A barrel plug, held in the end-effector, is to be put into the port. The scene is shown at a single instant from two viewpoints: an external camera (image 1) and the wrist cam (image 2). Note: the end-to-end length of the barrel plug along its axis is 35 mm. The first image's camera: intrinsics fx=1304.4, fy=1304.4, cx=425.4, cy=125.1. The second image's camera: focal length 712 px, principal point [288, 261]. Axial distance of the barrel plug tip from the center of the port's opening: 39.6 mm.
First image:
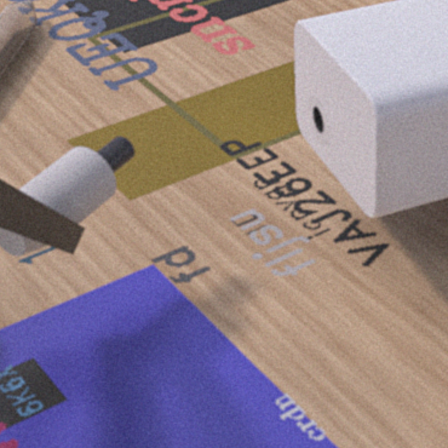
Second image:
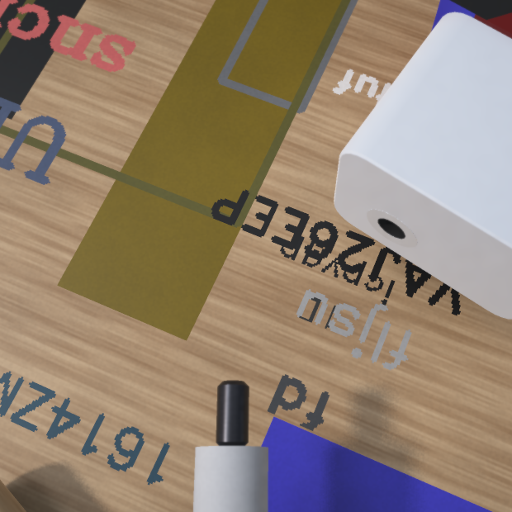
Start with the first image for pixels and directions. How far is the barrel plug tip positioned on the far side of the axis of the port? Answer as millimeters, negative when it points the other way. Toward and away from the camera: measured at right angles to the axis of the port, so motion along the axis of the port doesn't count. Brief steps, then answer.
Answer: The first image: tip at [126, 145], port at [318, 119]
The second image: tip at [233, 381], port at [391, 228]
Let g be the gap along the axis, d the offset away from the first image's camera, and s the offset downward in the first image
s ≈ -4.0 mm
In the first image it looks 39.3 mm out along the axis: 0.94 g + 0.33 d = 39.3
In the second image it looks -7.2 mm across the axis (right is positive): -0.77 d + 0.64 s = -7.2
Solving: g = 39.7 mm, d = 6.0 mm
Answer: 6.0
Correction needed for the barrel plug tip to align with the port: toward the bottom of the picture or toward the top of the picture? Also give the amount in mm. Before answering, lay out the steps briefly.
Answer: Tip at [126, 145], port at [318, 119]
Gap along the axis ≈ 39.6 mm
Pushed straight in, it lands at [304, 103]
Its miss has a component of 18.8 px toward the top of the picture
Scale that way ≈ 4.65 px/mm
Offset = 18.8 / 4.65 = 4.0 mm
Answer: down, 4.0 mm
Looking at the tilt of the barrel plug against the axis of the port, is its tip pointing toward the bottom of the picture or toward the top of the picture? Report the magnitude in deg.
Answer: up, 20°
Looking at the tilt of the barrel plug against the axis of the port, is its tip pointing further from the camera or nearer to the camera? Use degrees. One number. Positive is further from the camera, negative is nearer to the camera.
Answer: 29
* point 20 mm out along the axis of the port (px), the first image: [229, 141]
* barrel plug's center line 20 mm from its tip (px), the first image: [61, 197]
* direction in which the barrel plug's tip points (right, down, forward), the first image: [0.46, -0.49, 0.74]
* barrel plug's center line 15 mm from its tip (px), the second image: [231, 472]
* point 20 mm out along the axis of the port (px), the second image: [331, 314]
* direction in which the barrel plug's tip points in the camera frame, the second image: [0.00, -0.96, 0.29]
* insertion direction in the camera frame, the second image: [0.57, -0.78, 0.26]
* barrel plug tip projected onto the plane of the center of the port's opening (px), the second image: [358, 207]
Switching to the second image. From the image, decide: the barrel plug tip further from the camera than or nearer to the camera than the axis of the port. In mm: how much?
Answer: further, 1.0 mm
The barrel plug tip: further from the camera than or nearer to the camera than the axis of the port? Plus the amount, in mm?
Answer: further, 1.0 mm
